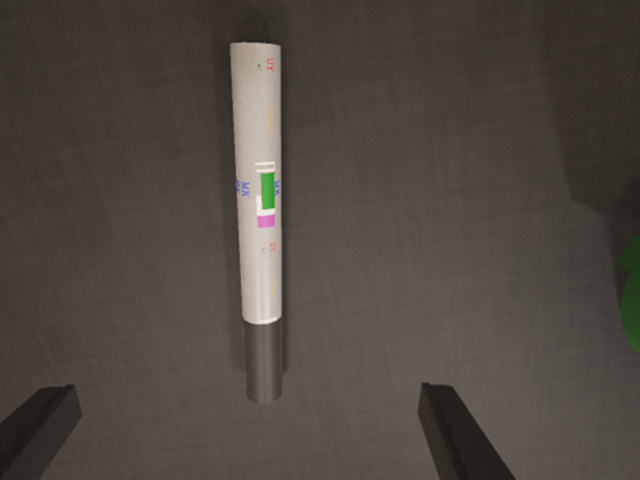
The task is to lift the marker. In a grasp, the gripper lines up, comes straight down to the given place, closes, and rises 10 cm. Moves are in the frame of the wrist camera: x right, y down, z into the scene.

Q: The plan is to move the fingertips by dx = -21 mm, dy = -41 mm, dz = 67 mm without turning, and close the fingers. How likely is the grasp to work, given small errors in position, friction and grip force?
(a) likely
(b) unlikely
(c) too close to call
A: a

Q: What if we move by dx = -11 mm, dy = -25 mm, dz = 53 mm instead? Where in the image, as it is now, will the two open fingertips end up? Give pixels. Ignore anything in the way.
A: (139, 266) and (350, 266)
